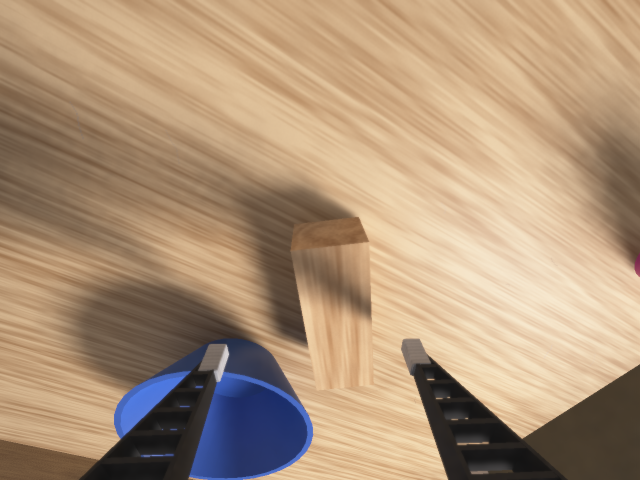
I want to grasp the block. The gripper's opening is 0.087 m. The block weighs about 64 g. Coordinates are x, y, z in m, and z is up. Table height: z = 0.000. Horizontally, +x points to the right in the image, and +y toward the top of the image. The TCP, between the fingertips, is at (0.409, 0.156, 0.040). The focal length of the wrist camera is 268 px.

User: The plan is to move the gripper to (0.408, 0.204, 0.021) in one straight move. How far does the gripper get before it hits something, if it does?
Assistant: All the way

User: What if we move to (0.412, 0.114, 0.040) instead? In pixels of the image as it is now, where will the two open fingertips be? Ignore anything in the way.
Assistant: (244, 400) and (396, 395)

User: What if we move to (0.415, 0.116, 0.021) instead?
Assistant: (256, 367) and (392, 363)

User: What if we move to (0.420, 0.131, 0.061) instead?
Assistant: (246, 420) and (428, 414)
